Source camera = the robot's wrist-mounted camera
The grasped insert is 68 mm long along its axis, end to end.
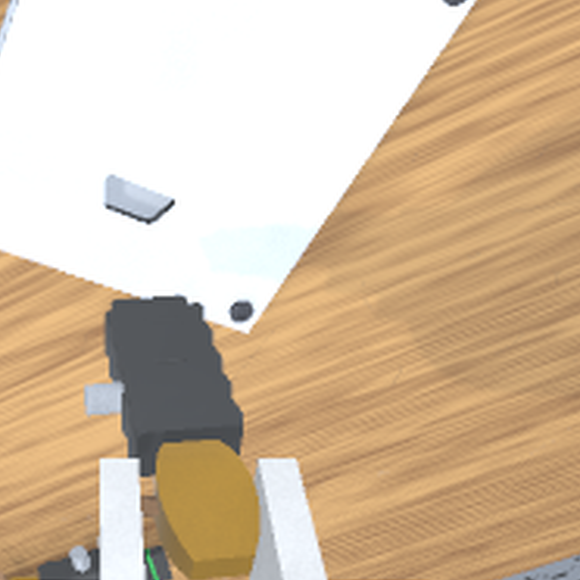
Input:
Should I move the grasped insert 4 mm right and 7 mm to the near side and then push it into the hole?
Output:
No. Roll the grasped insert 24.6° clockwise, as seen from its back end. Then make that move, and push it straight in.
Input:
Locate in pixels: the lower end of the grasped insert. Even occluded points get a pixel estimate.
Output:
(147, 309)
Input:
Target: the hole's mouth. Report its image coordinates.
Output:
(135, 201)
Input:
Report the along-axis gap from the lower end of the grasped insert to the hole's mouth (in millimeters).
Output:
29 mm
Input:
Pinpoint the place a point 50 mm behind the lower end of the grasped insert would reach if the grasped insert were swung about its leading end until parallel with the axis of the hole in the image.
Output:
(195, 484)
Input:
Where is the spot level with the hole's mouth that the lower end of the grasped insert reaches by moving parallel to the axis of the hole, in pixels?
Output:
(127, 235)
